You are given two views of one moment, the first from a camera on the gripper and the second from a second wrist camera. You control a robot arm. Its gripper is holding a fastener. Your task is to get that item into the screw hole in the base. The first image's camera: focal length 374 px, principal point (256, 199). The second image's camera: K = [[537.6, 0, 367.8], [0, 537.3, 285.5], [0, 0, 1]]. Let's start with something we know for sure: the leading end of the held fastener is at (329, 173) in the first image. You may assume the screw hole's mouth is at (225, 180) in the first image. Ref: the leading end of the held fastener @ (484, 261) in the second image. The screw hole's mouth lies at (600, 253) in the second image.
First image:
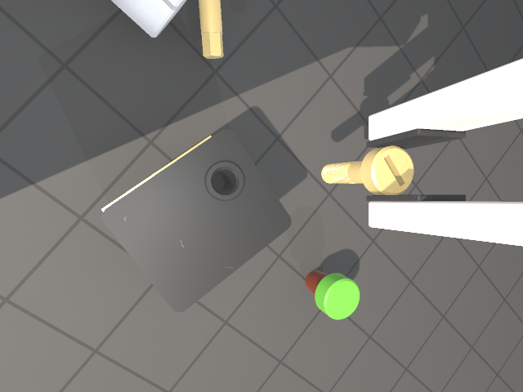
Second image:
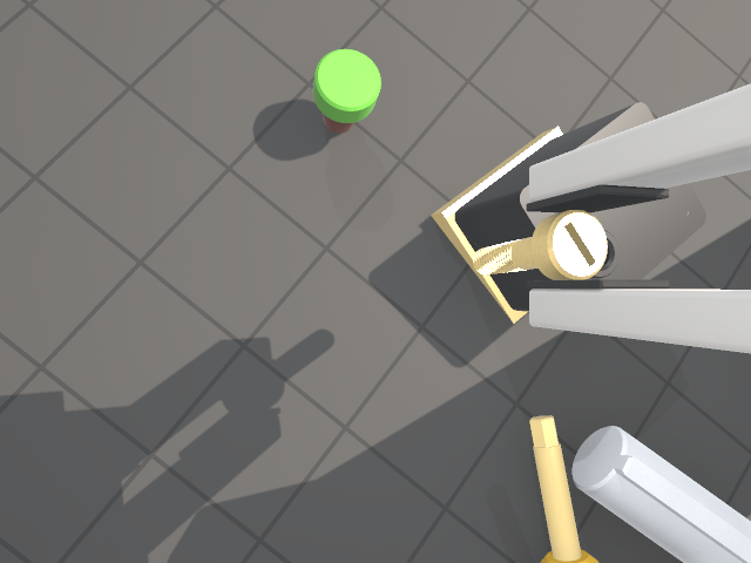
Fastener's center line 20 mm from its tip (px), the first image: (356, 172)
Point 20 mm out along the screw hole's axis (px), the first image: (237, 178)
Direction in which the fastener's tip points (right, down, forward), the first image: [-0.28, -0.05, 0.96]
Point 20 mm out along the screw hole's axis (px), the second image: (649, 249)
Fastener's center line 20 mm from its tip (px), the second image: (523, 254)
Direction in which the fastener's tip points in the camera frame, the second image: [-0.28, 0.05, 0.96]
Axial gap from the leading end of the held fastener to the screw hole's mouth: 3.8 mm
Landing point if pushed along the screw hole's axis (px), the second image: (478, 262)
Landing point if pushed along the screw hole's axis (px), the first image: (325, 174)
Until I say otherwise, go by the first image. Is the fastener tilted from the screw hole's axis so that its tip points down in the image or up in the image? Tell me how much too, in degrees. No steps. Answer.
3° up
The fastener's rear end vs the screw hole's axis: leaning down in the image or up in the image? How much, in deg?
3° down
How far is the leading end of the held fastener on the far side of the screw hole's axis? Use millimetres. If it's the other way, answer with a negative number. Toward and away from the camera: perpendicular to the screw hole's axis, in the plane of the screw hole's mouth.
+42.6
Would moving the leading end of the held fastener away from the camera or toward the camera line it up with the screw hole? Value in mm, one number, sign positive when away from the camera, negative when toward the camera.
-42.6
